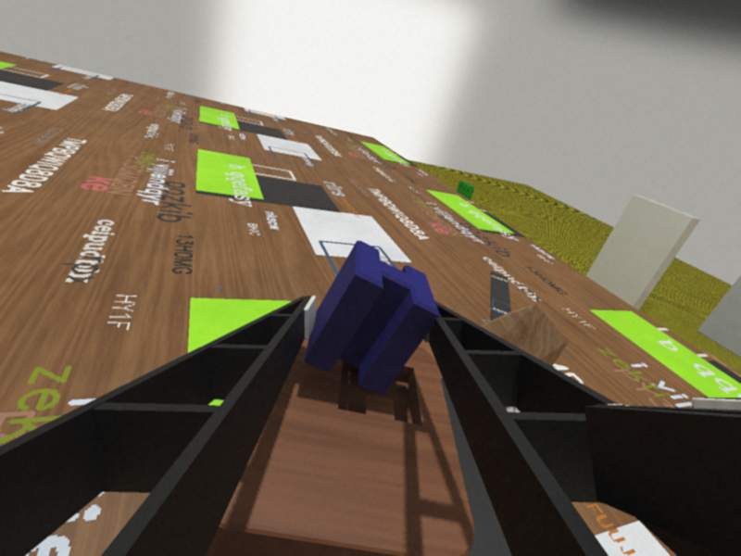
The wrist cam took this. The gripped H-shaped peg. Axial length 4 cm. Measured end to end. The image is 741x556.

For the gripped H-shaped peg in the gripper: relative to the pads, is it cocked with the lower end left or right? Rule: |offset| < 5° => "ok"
Left
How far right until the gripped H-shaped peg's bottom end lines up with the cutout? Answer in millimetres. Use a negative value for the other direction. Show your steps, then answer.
Lower end at (344, 354), cutout at (379, 386)
Gap along the axis ≈ 10.3 mm
Pushed straight in, it lands at (338, 374)
Its miss has a component of 42.6 px left
Scale that way ≈ 2.49 px/mm
Offset = 42.6 / 2.49 = 17.1 mm
Answer: +17.1
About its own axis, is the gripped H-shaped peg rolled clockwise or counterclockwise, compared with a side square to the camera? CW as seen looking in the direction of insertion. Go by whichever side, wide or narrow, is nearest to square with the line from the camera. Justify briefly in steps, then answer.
Across its lower end, its midline runs from (310, 339) to (377, 368)
Square to the camera, that would run from (313, 334) to (376, 374)
So it's rolled about 17° counterclockwise
Answer: Counterclockwise
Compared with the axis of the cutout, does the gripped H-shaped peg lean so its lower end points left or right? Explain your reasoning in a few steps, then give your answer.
Lower end at (344, 354)
30 mm back along its center line: (383, 294)
If it were straight, that would be at (364, 289)
The difference has a component of 19.4 px right
At about 2.78 px/mm, that's 19.4 / 2.78 = 7.0 mm
Its tail end leans asin(7.0 / 30) = 13° that way, so its lower end points left
Answer: Left
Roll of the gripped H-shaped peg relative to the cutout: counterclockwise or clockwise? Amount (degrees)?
0°
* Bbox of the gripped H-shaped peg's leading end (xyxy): [305, 322, 378, 390]
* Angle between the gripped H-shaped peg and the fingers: 78°
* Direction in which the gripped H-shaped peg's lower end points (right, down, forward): [-0.49, 0.80, 0.36]
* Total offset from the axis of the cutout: 17.2 mm
